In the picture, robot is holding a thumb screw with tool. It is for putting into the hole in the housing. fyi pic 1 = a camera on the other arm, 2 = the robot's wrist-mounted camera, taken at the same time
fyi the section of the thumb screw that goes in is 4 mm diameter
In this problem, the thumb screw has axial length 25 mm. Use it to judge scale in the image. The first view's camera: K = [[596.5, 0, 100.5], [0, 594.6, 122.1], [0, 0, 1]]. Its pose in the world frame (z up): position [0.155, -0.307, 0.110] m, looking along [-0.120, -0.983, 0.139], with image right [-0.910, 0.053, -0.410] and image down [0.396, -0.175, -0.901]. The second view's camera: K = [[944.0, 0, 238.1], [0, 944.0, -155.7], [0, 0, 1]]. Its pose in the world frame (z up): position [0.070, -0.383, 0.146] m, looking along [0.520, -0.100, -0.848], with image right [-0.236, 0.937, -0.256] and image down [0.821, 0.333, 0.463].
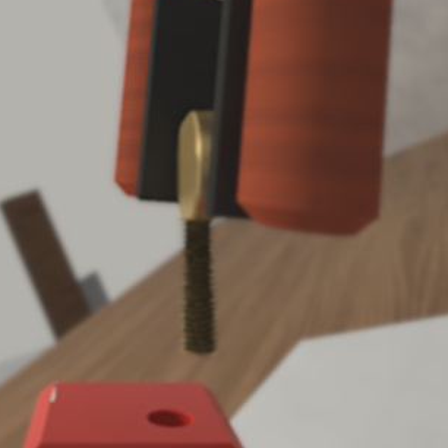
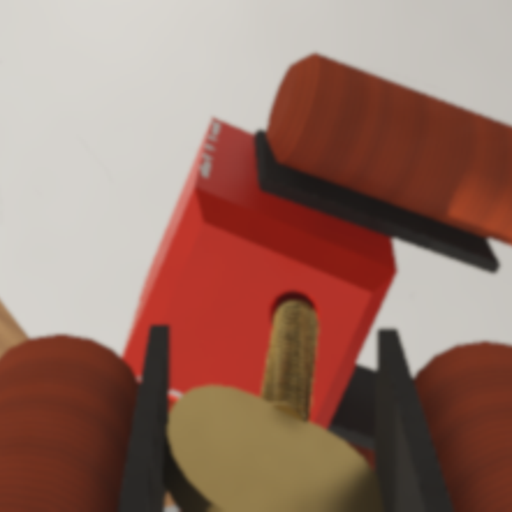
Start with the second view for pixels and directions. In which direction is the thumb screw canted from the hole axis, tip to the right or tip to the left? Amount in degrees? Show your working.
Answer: Tip at (296, 321)
20 mm back along its center line: (273, 486)
If it were straight, that would be at (292, 500)
The difference has a component of 19.2 px to the left
At about 14.75 px/mm, that's 19.2 / 14.75 = 1.3 mm
Its rear end leans asin(1.3 / 20) = 4° that way, so its tip points to the right
So: 4° right

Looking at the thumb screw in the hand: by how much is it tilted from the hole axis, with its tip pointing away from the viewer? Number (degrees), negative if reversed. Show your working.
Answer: If it were straight, the thumb screw would be seen about 33° from end-on
It's seen about 31° from end-on
Its rear end leans 33 - 31 = 2° toward the viewer, so its tip points away from the viewer
So: 2

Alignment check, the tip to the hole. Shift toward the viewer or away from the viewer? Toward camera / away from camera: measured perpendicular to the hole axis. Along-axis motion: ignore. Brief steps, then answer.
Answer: The second view: tip at (296, 321), hole at (293, 314)
The first view: tip at (198, 352), hole at (169, 417)
Let g be the gap along the axis, d the offset away from the second view's camera, and s the offset to the right in the second view
s ≈ 0.3 mm
In the second view it looks 0.5 mm out along the axis: 0.54 g + 0.84 d = 0.5
In the first view it looks 6.3 mm out along the axis: 0.94 g - 0.16 d - 0.3 s = 6.3
Solving: g = 6.2 mm, d = -3.4 mm
So: away
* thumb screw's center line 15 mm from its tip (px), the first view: (197, 209)
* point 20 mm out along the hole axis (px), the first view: (167, 221)
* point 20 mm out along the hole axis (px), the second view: (289, 475)
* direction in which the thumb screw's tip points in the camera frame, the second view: [0.14, -0.06, 0.99]
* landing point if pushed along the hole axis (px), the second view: (297, 281)
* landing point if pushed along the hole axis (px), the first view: (199, 414)

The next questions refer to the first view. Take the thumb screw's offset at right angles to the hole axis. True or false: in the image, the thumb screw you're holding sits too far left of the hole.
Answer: False

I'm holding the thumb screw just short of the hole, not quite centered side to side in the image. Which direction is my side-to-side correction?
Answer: Leftward.
